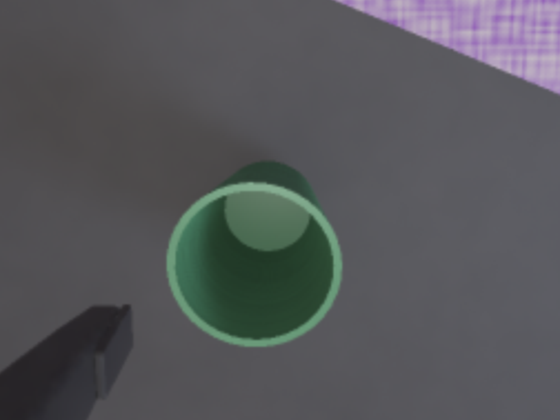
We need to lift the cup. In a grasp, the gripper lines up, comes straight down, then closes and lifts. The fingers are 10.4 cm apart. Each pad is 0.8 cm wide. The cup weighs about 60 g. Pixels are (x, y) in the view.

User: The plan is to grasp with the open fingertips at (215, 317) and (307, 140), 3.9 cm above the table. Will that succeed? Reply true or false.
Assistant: true
